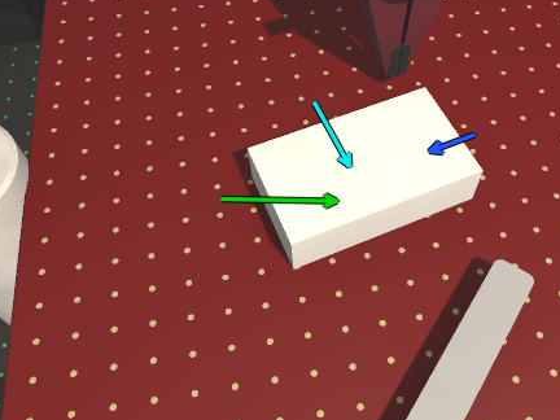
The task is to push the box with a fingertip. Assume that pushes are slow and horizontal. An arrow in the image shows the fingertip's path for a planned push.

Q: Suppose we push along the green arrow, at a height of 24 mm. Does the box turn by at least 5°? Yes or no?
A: Yes

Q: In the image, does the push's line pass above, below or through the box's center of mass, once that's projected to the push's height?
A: Below it

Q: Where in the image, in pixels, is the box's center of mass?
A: [362, 174]

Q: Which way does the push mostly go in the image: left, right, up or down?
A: right

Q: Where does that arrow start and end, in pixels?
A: From [221, 199] to [336, 201]
